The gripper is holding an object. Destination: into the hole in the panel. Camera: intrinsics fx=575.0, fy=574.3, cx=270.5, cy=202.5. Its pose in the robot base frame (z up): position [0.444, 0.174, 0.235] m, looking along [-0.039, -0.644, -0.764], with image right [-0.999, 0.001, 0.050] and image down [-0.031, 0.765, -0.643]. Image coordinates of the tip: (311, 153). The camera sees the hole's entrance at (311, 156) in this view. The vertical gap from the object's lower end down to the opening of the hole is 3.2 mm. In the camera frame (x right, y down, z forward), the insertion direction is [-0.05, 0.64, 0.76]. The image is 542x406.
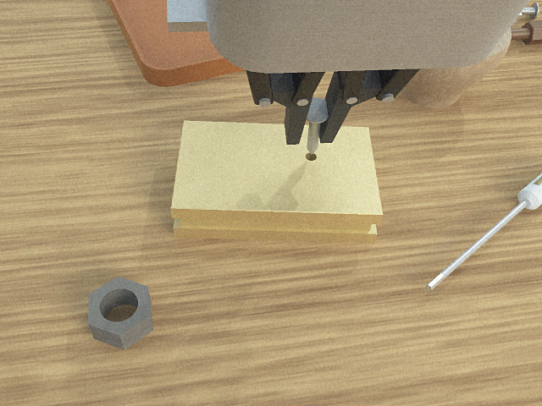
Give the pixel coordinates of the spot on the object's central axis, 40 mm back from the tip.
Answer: (315, 116)

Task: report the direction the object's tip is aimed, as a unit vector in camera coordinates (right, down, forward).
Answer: [0.02, 0.34, 0.94]

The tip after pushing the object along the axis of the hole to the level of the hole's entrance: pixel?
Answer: (310, 158)

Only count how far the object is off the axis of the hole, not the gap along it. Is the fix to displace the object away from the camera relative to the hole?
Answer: Yes

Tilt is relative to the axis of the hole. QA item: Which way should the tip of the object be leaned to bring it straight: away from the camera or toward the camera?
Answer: The tip should be leaned 20° toward the camera.

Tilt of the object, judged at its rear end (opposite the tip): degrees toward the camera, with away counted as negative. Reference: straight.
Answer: 20°

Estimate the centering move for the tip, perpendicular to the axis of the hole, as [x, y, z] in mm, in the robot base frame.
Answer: [-0.2, -1.2, 0.0]

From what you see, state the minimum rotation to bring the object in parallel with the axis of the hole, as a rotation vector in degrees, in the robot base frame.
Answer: [20, -4, 0]

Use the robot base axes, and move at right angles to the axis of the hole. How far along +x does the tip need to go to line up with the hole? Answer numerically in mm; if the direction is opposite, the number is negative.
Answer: 0

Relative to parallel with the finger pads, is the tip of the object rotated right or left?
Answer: Right
